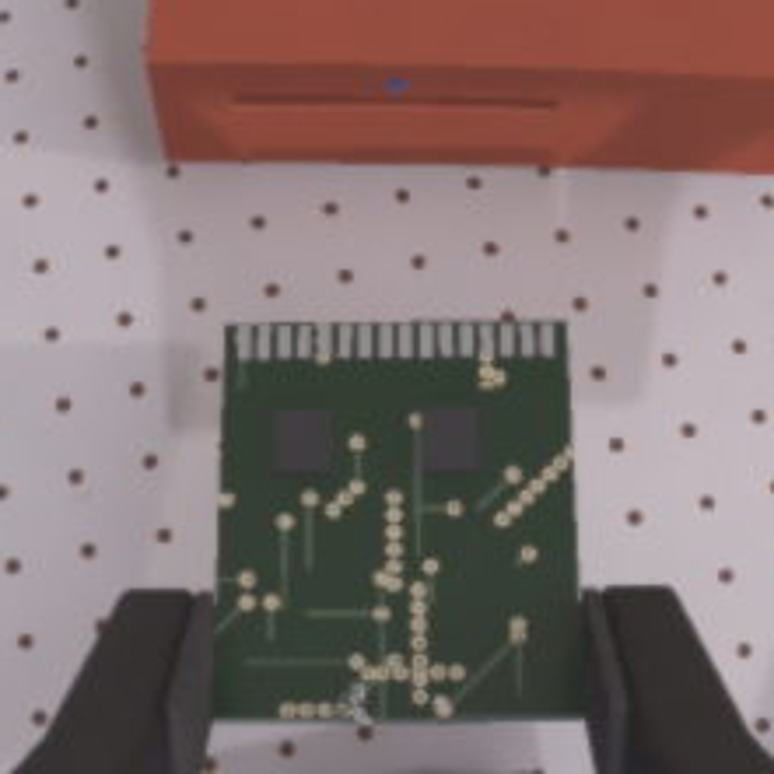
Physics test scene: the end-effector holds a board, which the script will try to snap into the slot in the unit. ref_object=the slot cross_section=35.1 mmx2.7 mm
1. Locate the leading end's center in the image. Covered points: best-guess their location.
(395, 324)
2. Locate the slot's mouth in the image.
(394, 103)
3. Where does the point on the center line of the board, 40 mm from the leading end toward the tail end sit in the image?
(398, 717)
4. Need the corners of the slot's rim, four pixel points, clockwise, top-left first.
(232, 96), (557, 101), (554, 112), (233, 107)
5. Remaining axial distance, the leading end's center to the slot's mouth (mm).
28 mm
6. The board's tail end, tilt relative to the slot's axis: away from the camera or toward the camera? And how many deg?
toward, 7°
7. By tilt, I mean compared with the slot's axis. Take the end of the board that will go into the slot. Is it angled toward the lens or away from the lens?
Away from the lens
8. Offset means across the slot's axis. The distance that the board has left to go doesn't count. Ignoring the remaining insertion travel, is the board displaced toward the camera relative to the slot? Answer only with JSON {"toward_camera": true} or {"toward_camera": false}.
{"toward_camera": true}
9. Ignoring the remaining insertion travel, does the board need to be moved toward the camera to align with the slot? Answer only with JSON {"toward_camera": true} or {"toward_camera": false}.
{"toward_camera": false}
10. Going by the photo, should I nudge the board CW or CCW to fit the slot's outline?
Nudge it 3° CW.
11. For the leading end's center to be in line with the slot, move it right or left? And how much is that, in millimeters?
0 mm
